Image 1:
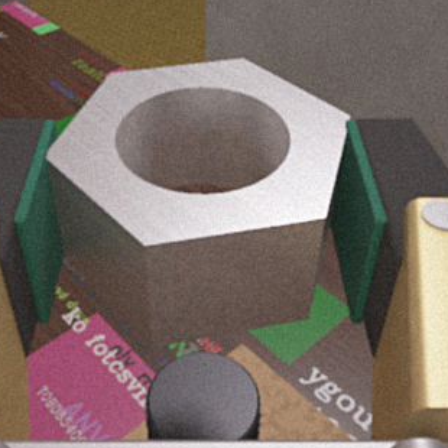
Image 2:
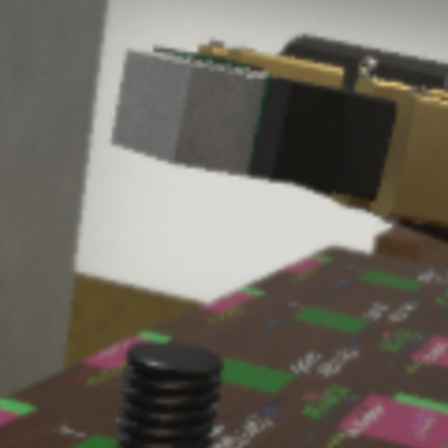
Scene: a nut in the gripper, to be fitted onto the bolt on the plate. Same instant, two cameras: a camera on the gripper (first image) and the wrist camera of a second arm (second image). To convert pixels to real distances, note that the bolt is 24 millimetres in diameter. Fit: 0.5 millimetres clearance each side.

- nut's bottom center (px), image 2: (207, 161)
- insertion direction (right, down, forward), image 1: [0.01, 0.82, 0.58]
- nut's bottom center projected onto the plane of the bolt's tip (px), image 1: (203, 399)
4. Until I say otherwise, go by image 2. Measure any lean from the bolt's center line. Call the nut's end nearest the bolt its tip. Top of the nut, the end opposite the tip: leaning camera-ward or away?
Away
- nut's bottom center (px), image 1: (202, 235)
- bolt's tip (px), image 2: (176, 354)
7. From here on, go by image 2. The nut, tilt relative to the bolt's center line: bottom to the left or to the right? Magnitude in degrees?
left, 2 degrees
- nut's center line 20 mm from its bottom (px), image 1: (202, 137)
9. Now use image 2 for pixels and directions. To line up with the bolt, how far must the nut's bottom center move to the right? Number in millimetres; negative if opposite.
-0.3
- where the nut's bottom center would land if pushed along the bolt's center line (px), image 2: (177, 354)
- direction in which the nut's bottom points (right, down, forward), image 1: [0.00, 0.79, 0.61]
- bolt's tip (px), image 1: (203, 397)
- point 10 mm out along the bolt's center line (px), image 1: (203, 367)
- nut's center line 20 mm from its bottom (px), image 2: (224, 69)
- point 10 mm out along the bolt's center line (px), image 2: (182, 312)
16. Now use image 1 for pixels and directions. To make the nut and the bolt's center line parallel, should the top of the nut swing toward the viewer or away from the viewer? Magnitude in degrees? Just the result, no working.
away, 3 degrees
